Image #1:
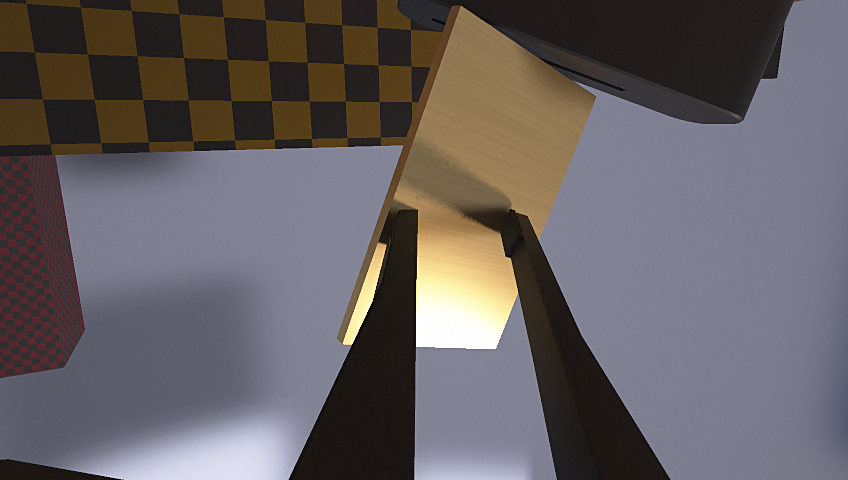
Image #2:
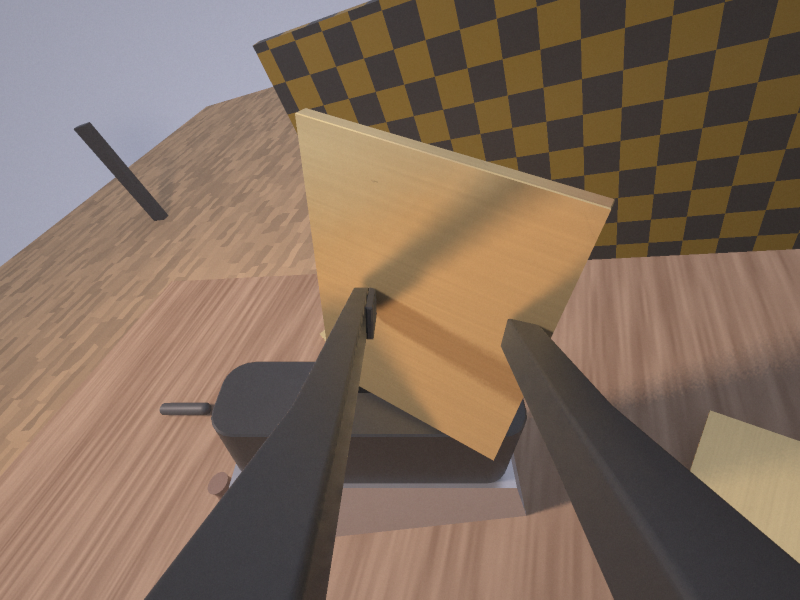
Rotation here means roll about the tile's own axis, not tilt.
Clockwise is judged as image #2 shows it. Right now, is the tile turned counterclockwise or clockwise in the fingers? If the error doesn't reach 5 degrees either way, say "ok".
Clockwise
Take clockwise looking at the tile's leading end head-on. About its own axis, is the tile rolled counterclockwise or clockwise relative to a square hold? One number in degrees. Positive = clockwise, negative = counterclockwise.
-31
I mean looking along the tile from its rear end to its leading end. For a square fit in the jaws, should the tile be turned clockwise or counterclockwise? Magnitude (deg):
Counterclockwise, 31 degrees
